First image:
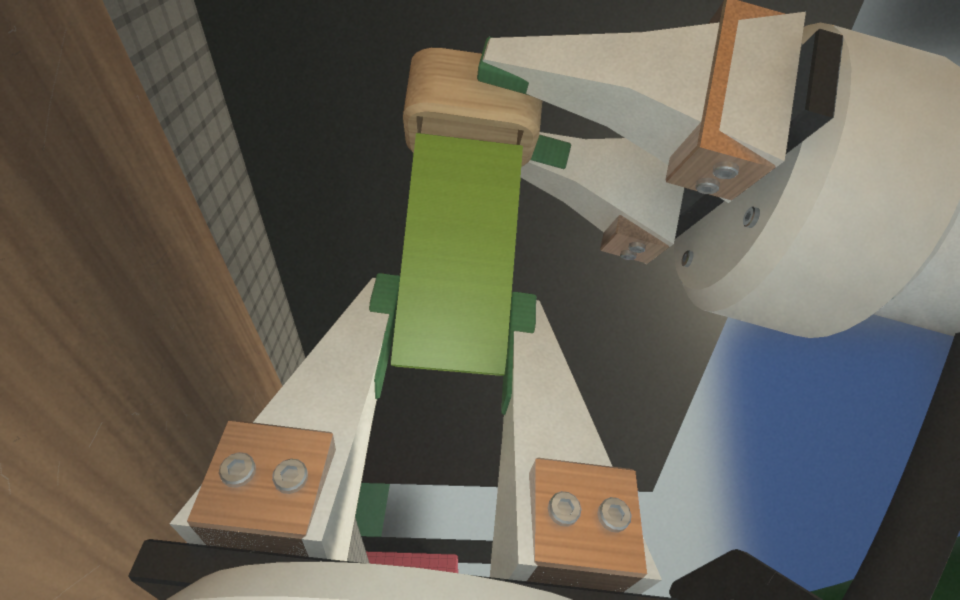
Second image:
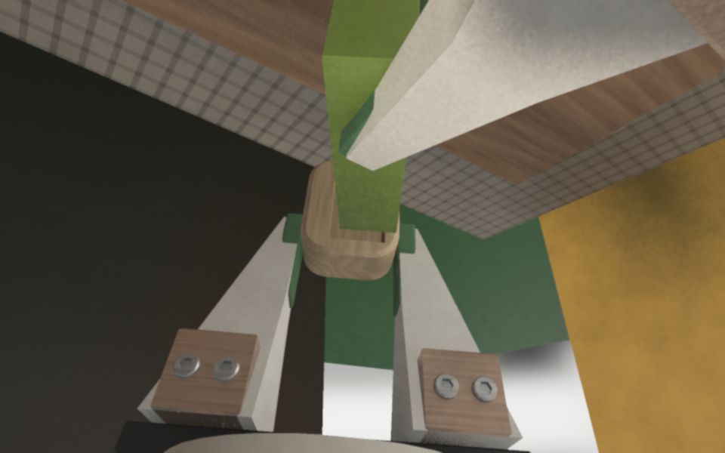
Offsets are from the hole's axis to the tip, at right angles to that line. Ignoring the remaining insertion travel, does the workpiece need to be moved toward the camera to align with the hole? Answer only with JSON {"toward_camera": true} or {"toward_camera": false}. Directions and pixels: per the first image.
{"toward_camera": false}
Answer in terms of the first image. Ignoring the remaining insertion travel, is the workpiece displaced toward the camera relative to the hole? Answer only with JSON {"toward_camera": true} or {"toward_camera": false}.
{"toward_camera": true}
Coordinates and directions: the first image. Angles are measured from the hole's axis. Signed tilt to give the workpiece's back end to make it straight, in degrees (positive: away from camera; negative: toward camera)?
-4°
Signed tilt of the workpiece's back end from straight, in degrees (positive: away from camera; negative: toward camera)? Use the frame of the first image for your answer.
+4°
